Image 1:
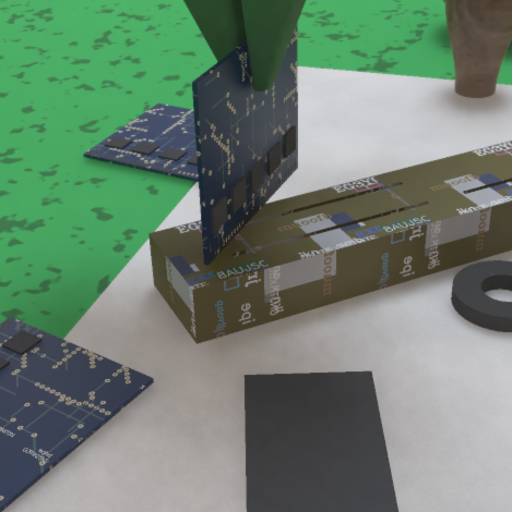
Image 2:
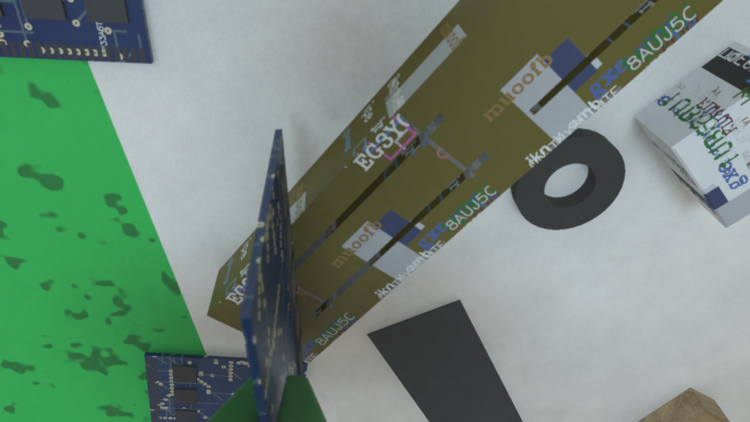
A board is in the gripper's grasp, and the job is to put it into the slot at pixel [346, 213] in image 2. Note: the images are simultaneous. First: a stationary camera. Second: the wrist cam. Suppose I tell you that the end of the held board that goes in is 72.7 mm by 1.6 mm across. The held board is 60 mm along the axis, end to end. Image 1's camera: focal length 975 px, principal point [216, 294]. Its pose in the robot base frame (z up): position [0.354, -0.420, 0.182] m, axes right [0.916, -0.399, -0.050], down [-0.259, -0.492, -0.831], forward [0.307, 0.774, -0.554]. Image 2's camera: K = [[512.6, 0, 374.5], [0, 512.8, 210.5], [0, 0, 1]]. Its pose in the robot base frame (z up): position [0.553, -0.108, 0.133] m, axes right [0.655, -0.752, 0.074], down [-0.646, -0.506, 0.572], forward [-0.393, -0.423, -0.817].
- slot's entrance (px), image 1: [310, 206]
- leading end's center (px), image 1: [254, 212]
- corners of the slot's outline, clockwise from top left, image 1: [213, 230], [397, 182], [400, 184], [216, 233]
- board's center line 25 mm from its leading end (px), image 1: [252, 145]
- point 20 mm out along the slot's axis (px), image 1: [310, 153]
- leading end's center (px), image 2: [290, 247]
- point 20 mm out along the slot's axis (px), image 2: [349, 262]
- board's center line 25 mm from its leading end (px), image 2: [284, 313]
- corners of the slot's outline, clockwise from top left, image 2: [436, 116], [442, 121], [273, 292], [267, 289]
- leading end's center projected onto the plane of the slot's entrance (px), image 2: [290, 247]
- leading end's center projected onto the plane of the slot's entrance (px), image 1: [254, 213]
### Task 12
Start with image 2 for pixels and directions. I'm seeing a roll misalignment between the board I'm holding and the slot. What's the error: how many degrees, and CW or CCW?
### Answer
40° CCW
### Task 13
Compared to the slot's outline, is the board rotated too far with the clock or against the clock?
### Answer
against
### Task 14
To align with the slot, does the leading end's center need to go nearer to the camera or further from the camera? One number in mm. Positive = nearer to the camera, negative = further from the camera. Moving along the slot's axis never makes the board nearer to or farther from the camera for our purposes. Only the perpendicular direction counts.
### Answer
12
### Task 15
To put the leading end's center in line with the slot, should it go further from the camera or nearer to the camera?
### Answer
nearer
